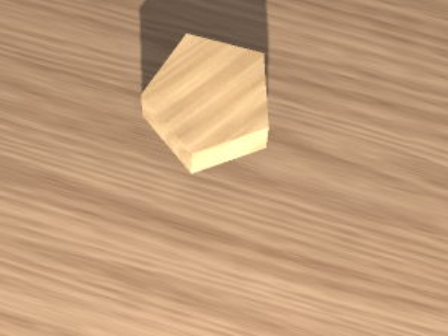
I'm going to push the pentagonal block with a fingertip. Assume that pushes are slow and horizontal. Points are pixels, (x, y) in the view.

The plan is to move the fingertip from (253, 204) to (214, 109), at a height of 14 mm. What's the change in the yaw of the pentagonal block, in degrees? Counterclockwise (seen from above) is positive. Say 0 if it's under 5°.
0
